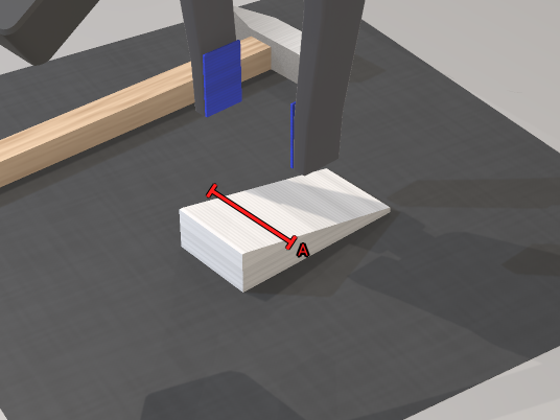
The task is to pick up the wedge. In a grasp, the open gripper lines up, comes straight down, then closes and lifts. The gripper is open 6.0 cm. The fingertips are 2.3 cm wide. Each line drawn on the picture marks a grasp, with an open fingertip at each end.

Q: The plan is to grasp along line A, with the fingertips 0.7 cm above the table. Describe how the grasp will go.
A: A finger hits the wedge on the way in.
